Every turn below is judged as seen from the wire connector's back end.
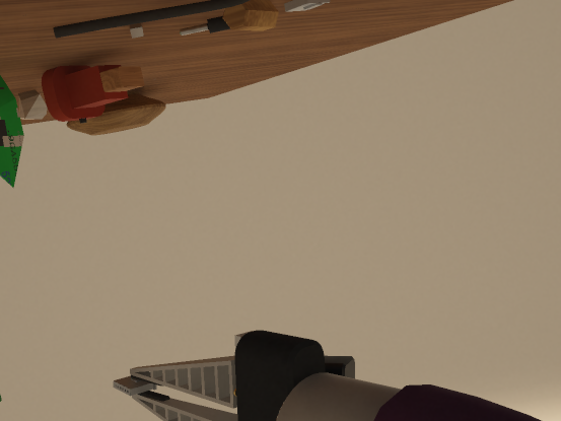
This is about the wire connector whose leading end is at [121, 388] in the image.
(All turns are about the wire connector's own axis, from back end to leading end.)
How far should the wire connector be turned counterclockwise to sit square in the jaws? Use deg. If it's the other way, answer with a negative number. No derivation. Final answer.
-8.2
